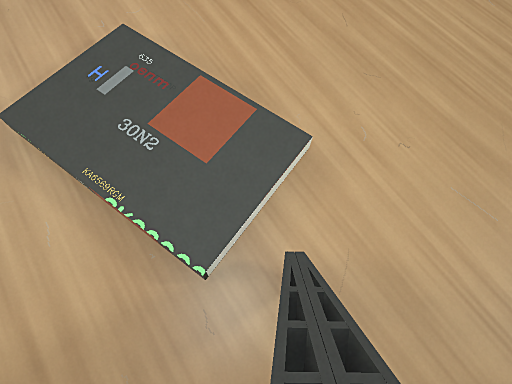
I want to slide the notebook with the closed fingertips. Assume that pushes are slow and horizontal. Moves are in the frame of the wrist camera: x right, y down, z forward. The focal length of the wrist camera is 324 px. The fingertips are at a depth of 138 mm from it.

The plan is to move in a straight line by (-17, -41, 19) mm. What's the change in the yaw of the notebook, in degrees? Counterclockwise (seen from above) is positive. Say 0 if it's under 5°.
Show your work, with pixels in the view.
The push goes from (293, 267) to (253, 173).
In the view, it goes mostly up.
The center of mass is at (158, 132).
The push's line passes right of the center of mass.
Pushing up, right of the center of mass, turns it counterclockwise.
Answer: 9
